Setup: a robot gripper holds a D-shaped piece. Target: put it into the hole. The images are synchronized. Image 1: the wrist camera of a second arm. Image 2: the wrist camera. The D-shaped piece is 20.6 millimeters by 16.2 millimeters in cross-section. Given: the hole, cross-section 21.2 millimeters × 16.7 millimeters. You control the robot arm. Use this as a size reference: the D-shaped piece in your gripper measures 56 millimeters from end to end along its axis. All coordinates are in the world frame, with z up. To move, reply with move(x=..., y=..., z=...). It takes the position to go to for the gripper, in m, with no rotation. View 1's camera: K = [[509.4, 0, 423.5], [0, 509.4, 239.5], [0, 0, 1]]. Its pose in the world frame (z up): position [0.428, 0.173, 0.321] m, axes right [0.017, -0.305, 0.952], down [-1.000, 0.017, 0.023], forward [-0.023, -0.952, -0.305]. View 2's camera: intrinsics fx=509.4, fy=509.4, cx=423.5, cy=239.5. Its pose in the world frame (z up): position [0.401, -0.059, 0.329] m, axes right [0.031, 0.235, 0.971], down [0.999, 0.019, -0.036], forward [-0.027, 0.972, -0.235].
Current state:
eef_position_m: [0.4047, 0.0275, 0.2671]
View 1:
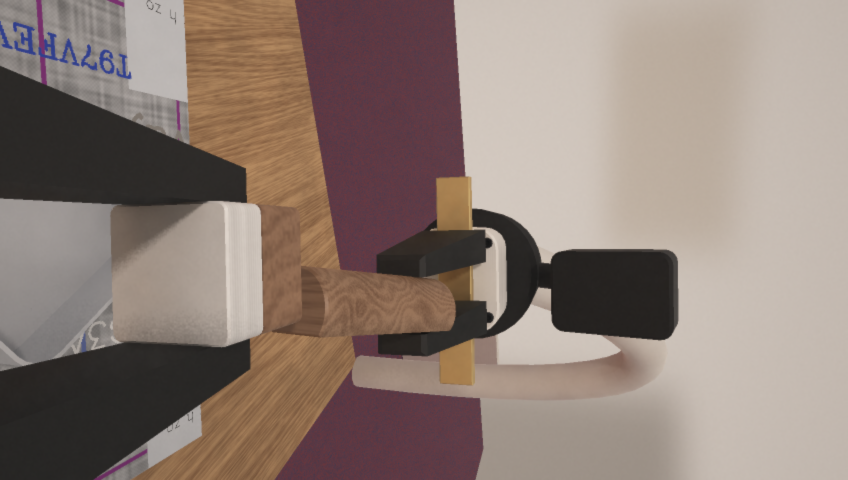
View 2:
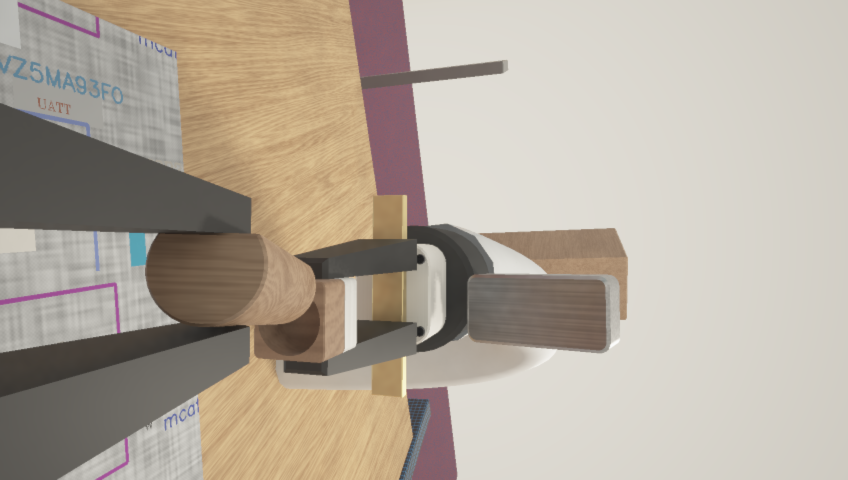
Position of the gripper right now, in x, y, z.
[0.4047, 0.0275, 0.2671]
